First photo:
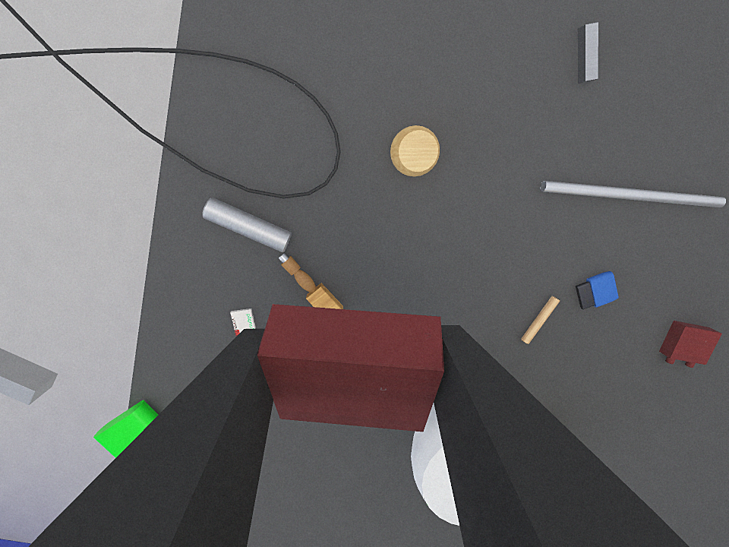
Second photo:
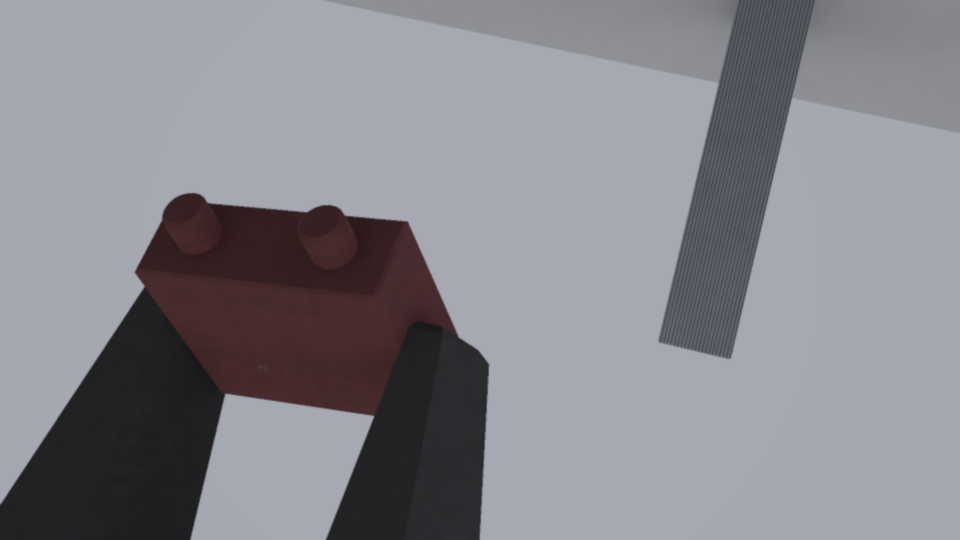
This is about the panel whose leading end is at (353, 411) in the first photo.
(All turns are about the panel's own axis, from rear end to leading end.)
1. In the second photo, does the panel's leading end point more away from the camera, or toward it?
toward

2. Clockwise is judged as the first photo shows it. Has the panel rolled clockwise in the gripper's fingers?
yes
